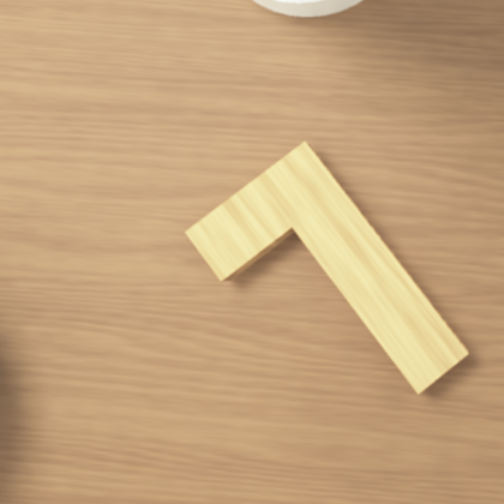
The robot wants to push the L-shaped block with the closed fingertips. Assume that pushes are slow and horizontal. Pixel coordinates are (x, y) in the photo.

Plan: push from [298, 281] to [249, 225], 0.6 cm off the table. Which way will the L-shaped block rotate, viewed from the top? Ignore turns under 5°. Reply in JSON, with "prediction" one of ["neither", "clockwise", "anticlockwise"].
{"prediction": "clockwise"}
